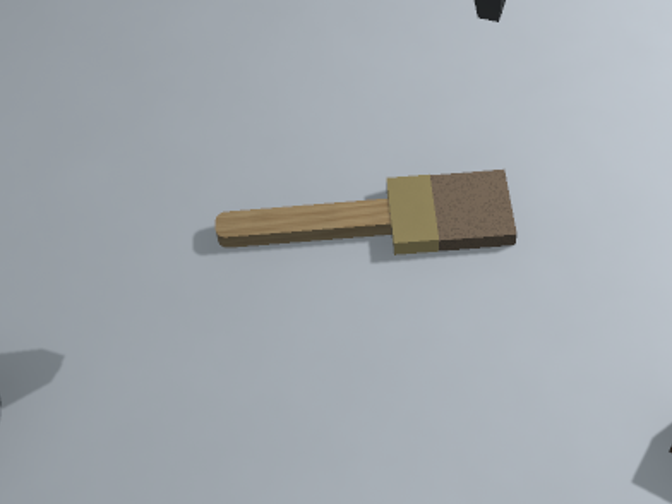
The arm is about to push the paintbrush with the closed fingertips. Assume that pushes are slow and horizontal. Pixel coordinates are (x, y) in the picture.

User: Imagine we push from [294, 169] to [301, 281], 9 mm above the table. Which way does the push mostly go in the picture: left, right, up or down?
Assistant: down

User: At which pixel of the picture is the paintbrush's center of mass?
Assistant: [392, 216]

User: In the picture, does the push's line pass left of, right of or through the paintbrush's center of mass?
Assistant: Left of it

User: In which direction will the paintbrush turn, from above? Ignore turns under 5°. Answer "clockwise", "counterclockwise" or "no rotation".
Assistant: counterclockwise
